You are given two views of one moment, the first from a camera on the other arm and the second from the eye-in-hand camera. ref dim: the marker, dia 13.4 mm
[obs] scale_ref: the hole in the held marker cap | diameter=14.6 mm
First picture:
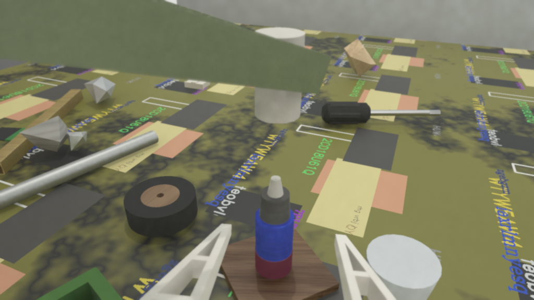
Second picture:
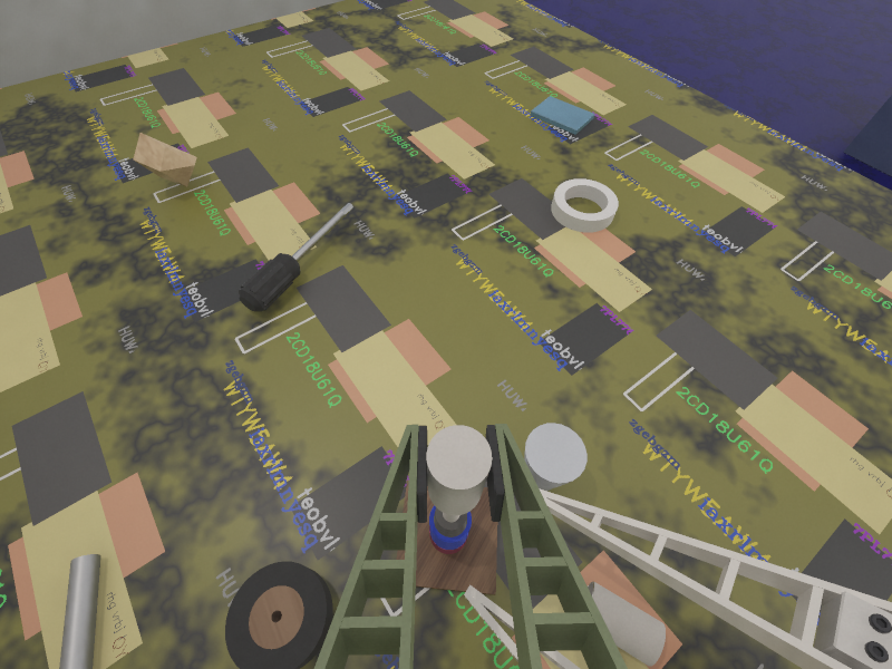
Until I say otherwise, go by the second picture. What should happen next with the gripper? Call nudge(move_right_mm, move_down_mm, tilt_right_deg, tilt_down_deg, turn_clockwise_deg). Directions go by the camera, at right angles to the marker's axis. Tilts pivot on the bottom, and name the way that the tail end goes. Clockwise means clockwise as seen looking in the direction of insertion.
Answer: nudge(-0.1, -0.1, 0, 0, 0)
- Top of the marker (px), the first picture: [275, 178]
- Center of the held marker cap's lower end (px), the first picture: [277, 114]
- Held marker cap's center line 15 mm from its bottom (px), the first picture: [278, 75]
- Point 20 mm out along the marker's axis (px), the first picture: [276, 134]
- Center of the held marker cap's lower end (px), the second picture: [454, 487]
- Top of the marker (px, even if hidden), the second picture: [451, 508]
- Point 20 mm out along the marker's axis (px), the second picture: [453, 493]
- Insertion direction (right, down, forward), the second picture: [-0.02, 0.56, 0.83]
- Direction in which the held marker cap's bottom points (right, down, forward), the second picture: [-0.02, 0.56, 0.83]
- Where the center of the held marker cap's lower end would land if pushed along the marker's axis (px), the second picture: [452, 508]
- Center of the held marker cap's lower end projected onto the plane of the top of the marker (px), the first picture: [275, 178]
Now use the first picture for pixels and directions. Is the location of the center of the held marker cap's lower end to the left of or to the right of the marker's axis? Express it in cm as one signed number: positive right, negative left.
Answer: 0.0
